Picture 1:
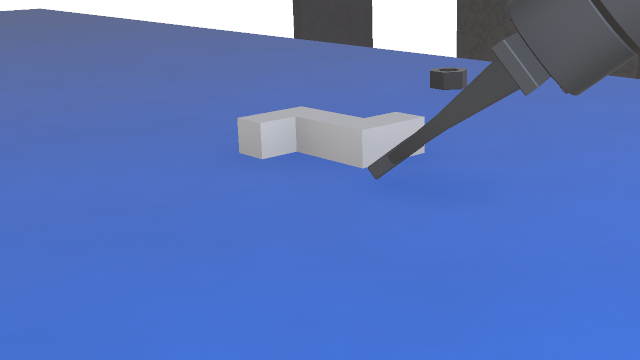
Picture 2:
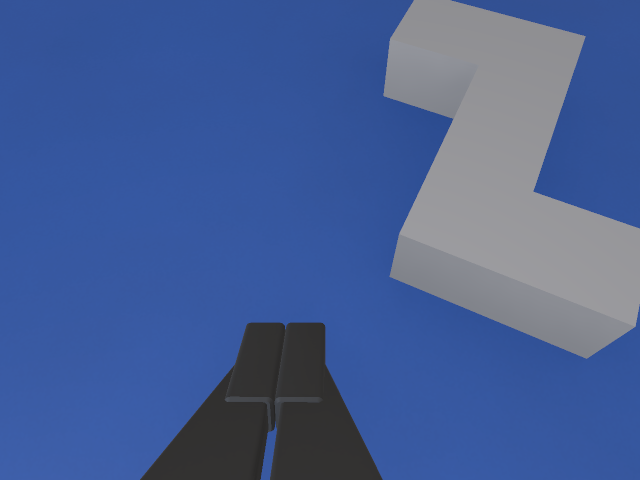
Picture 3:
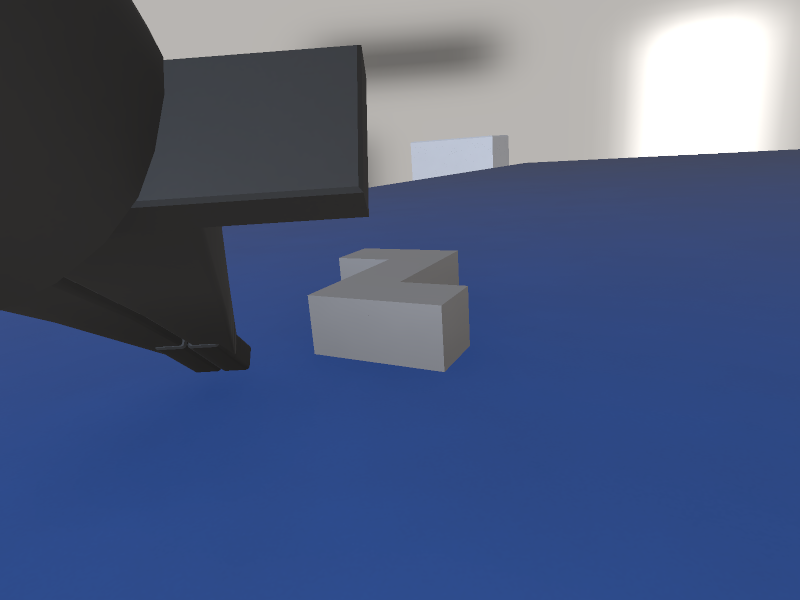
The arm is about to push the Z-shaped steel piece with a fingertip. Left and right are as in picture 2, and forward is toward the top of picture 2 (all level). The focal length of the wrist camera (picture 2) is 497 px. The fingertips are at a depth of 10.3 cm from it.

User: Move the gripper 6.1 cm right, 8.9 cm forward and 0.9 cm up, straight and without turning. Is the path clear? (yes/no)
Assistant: no
